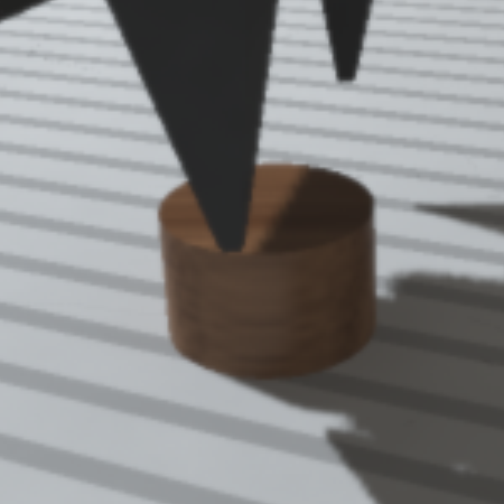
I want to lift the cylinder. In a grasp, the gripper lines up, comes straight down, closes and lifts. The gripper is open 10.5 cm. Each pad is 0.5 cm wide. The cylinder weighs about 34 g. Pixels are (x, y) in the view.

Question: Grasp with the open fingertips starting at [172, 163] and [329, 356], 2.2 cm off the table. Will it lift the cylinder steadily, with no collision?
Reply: Yes
